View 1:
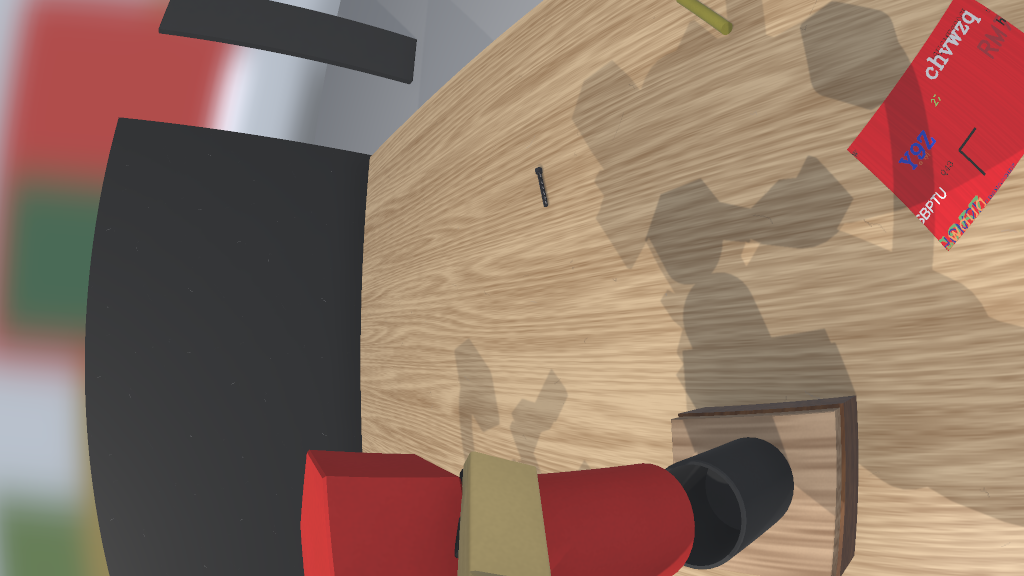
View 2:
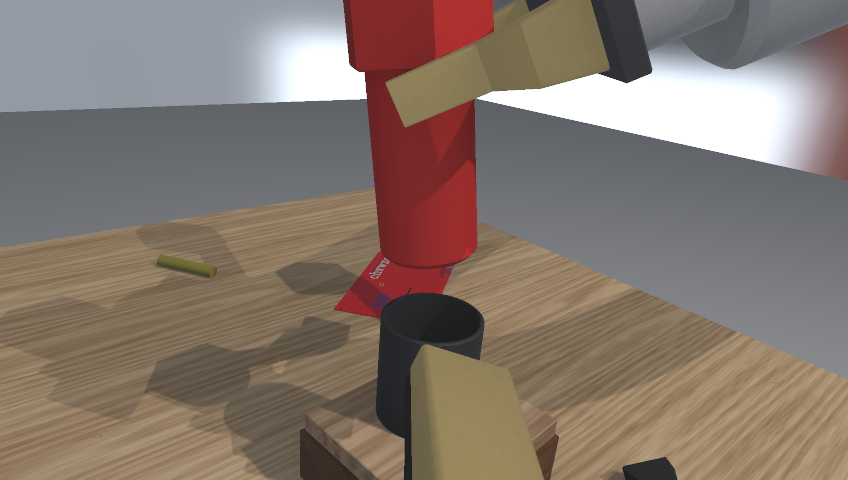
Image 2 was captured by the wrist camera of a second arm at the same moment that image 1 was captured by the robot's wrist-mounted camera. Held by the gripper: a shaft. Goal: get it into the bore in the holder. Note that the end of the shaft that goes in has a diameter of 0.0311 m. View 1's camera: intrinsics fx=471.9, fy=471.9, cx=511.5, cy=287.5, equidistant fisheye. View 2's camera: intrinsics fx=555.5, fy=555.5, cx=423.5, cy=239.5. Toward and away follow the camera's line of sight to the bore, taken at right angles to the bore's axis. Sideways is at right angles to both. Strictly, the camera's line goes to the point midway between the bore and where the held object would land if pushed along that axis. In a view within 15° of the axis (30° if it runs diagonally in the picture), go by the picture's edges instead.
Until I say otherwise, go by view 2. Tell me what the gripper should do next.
Swing the shaft's back end 8° right, pivoting on its tip. Move the shaft 3.2 mm right and 4.0 mm towards the camera. Then slide it straight in.
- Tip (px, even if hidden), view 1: [651, 521]
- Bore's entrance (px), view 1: [693, 516]
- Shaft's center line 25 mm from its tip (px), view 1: [573, 539]
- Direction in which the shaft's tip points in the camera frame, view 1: [0.86, 0.15, 0.49]
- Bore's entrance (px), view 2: [432, 316]
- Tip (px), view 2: [429, 251]
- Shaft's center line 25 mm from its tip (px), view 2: [424, 176]
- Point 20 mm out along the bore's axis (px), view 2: [438, 261]
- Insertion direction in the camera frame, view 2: [-0.08, 0.92, 0.37]
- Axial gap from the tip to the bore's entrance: 21.2 mm
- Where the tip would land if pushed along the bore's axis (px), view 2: [423, 309]
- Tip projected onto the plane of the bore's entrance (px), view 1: [695, 500]
